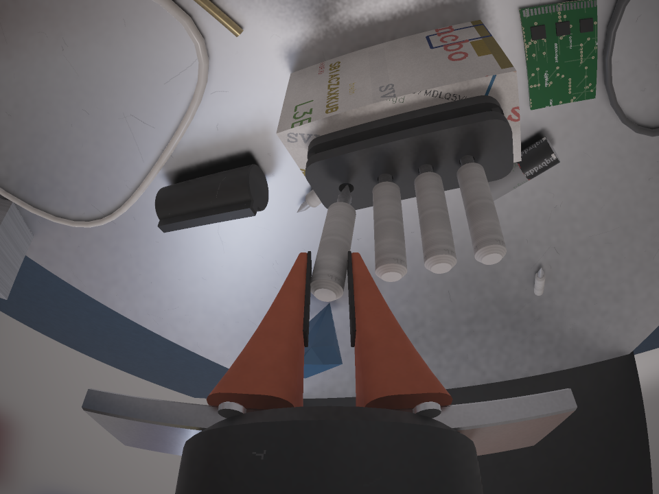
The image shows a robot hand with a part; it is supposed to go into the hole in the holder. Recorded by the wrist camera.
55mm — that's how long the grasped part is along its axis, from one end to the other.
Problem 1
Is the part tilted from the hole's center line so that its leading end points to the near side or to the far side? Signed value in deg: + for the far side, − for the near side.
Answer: +10
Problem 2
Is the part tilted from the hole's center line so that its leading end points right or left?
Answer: Right
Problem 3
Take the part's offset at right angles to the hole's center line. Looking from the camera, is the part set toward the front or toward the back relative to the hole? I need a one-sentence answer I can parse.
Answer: It is set toward the front.
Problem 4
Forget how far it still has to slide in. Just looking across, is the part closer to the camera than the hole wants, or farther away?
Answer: closer
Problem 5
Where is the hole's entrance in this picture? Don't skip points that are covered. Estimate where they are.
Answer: (346, 188)
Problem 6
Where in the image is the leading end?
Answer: (347, 185)
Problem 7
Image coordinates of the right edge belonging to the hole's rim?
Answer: (353, 188)
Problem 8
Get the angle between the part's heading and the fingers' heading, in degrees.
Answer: 11°
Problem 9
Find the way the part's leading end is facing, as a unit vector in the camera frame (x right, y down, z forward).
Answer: [0.16, -0.72, 0.67]
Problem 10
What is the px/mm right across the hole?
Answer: 2.4
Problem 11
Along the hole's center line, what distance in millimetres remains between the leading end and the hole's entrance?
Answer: 0.2 mm
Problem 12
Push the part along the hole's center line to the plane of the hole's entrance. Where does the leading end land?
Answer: (347, 185)
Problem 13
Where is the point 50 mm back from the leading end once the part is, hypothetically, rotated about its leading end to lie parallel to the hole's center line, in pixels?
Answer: (345, 296)
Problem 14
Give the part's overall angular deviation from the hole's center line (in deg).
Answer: 12°
